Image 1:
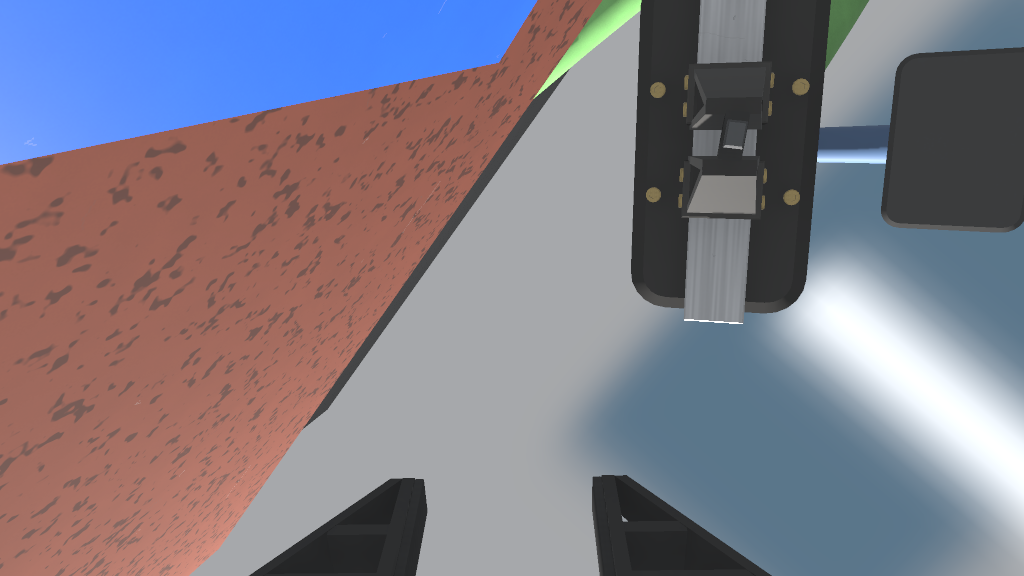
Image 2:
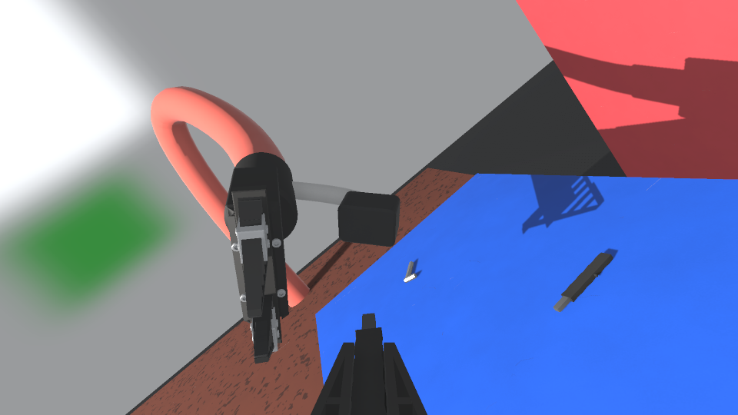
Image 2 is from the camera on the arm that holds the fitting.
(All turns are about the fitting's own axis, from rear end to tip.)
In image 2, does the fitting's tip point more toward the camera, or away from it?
Away
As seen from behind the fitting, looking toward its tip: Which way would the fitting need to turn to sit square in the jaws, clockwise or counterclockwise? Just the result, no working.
Clockwise
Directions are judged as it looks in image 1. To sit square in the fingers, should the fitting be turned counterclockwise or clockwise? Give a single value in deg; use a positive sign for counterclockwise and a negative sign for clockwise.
7
